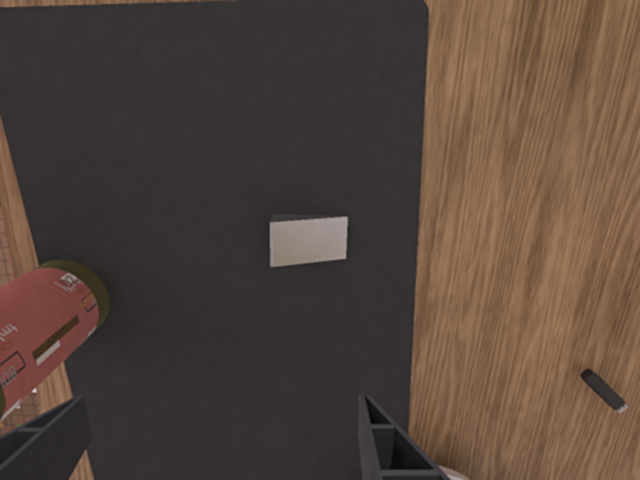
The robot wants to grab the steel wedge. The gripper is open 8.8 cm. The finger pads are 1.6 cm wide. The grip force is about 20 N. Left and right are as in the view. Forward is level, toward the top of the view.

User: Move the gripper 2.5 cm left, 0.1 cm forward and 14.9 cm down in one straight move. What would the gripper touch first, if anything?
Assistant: The steel wedge

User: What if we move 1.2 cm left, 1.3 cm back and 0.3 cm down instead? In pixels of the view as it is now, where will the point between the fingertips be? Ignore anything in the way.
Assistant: [193, 441]

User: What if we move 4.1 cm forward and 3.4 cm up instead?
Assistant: [174, 374]

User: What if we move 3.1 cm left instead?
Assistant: [127, 416]

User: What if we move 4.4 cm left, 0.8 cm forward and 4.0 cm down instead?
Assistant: [137, 332]

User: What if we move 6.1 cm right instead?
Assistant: [411, 415]

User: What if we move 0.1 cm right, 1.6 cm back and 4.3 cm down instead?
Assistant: [249, 376]

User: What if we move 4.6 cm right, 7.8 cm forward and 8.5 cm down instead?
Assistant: [350, 148]
